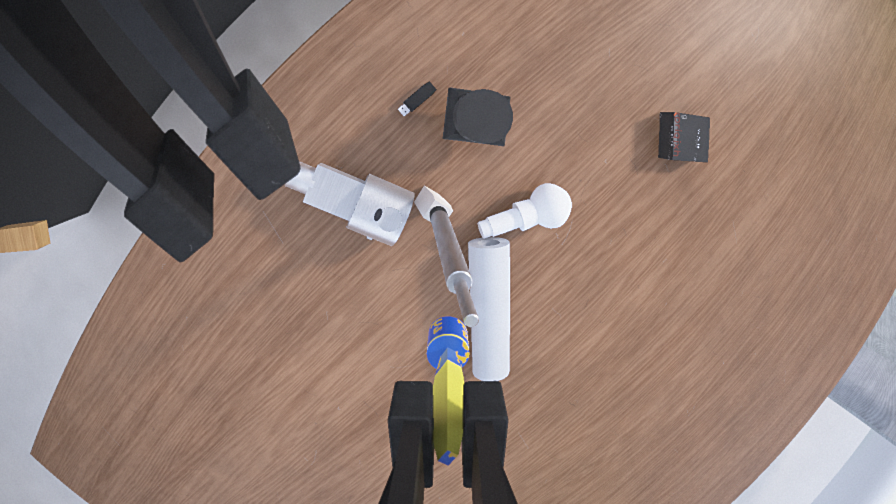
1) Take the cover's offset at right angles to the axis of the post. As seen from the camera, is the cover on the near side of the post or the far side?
far

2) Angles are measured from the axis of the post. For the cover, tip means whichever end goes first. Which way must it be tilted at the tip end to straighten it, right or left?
left

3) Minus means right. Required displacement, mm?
-10 mm

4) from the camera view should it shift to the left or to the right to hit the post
to the right

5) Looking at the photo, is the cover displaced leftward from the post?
Yes

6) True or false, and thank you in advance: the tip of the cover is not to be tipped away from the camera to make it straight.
True

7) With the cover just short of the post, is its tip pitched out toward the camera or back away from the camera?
Back away from the camera

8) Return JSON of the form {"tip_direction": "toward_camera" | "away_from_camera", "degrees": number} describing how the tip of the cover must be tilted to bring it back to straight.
{"tip_direction": "toward_camera", "degrees": 7}
